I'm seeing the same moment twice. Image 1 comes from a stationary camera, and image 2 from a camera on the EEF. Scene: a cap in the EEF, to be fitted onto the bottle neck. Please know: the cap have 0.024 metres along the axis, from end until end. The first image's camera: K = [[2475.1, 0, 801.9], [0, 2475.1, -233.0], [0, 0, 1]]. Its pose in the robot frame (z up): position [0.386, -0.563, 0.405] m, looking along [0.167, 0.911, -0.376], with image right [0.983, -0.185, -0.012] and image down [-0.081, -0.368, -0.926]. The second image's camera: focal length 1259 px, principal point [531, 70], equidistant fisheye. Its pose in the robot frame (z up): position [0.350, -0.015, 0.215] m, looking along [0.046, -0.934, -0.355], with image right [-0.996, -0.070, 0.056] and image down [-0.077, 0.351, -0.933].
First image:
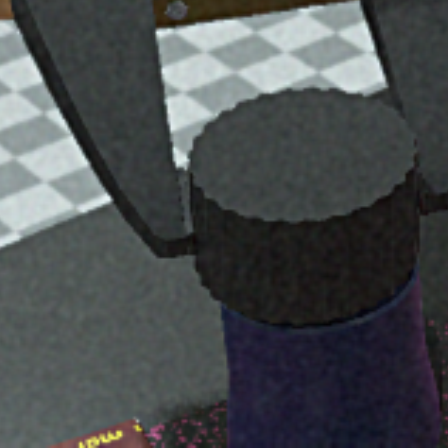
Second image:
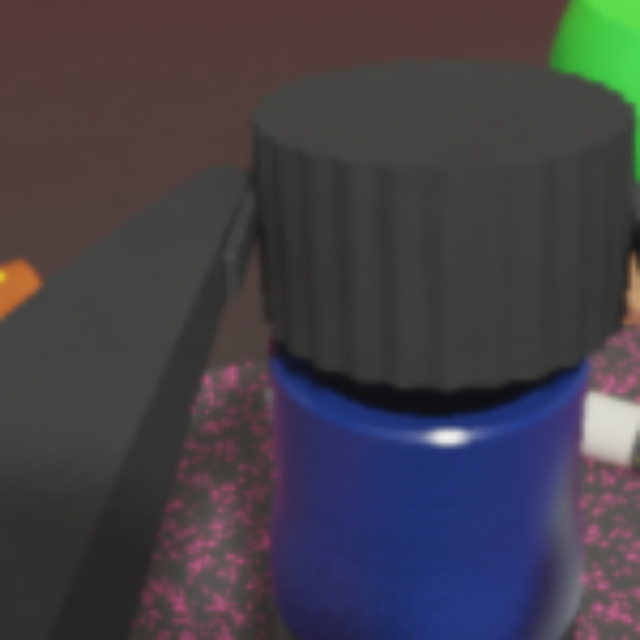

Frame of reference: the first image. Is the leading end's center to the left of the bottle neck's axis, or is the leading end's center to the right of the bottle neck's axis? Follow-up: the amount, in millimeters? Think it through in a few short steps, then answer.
Leading end at [307, 251], bottle neck at [319, 272]
Gap along the axis ≈ 5.3 mm
Pushed straight on, it lands at [310, 274]
Its miss has a component of 9.2 px left
Scale that way ≈ 5.24 px/mm
Offset = 9.2 / 5.24 = 1.8 mm
Answer: left, 1.8 mm
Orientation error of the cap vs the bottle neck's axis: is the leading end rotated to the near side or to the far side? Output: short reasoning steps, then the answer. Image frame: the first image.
Leading end at [307, 251]
20 mm back along its center line: [304, 168]
If it were straight, that would be at [298, 162]
The difference has a component of 5.7 px to the near side
At about 2.67 px/mm, that's 5.7 / 2.67 = 2.1 mm
Its rear end leans asin(2.1 / 20) = 6° that way, so its leading end points to the far side
Answer: far side
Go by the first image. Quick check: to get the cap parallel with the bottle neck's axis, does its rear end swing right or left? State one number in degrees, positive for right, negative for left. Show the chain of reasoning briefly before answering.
Leading end at [307, 251]
20 mm back along its center line: [304, 168]
If it were straight, that would be at [298, 162]
The difference has a component of 4.9 px right
At about 5.35 px/mm, that's 4.9 / 5.35 = 0.9 mm
Its rear end leans asin(0.9 / 20) = 3° that way, so its leading end points left
Answer: -3
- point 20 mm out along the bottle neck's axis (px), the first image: [310, 184]
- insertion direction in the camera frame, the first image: [0.01, 0.93, 0.38]
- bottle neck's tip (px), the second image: [430, 338]
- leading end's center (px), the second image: [445, 300]
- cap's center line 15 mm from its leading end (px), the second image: [444, 180]
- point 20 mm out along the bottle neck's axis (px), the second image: [433, 188]
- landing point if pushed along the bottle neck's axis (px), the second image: [444, 338]
